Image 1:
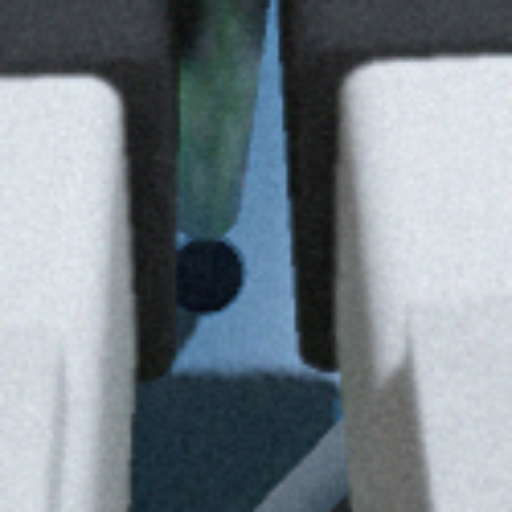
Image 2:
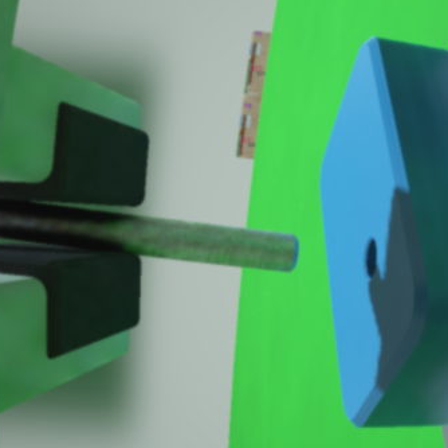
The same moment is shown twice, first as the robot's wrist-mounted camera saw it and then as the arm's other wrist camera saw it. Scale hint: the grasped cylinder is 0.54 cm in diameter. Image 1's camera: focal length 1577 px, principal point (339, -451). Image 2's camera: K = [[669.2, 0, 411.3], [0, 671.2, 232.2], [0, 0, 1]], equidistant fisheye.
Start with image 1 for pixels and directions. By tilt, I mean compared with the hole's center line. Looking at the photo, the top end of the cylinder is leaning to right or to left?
right

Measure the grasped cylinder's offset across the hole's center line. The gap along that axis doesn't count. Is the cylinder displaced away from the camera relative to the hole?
Yes
